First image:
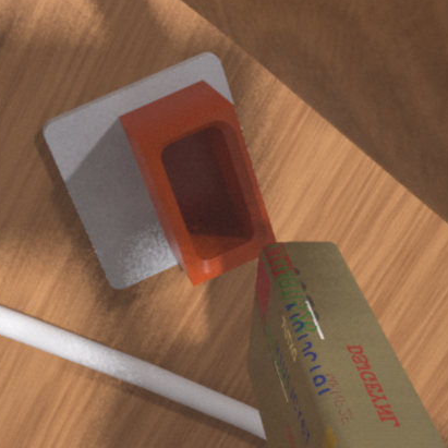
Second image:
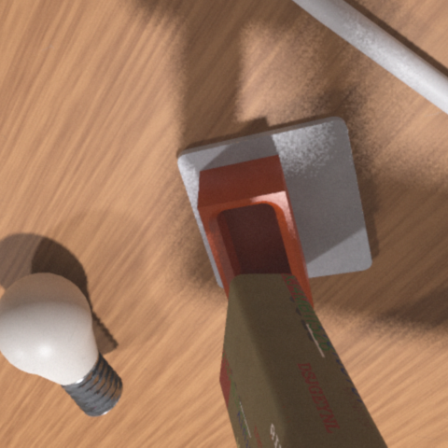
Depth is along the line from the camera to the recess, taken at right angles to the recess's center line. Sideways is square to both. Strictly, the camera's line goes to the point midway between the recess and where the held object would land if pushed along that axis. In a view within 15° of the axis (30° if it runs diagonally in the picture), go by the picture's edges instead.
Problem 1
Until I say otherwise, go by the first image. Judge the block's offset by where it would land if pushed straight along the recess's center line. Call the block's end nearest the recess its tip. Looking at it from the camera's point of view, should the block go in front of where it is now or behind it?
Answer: front

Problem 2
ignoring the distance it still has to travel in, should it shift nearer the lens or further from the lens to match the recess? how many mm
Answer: nearer the lens, 6.5 mm

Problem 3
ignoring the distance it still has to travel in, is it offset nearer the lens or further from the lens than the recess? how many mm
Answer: further from the lens, 6.5 mm

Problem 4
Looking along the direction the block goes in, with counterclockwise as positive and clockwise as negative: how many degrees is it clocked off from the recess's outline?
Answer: -19°

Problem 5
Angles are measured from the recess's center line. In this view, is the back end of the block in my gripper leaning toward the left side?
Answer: Yes

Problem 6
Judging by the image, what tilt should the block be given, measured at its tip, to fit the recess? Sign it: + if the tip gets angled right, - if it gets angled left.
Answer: -12°

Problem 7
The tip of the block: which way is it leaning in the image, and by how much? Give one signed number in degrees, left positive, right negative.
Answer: -12°
